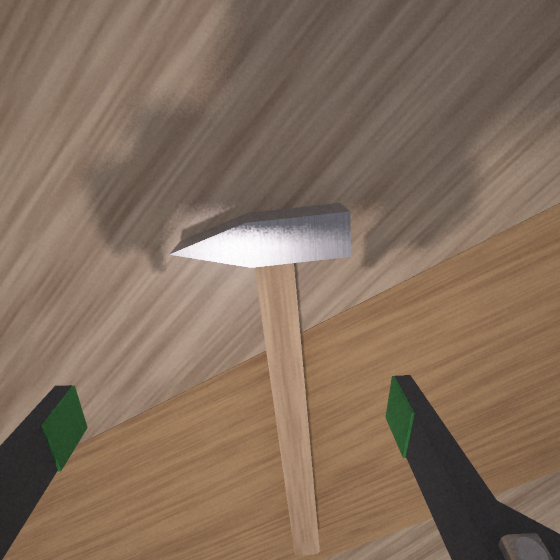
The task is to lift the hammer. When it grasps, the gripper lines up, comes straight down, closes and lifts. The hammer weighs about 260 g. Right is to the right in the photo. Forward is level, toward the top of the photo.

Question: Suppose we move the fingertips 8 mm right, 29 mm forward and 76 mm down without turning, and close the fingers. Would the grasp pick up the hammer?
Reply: Yes.
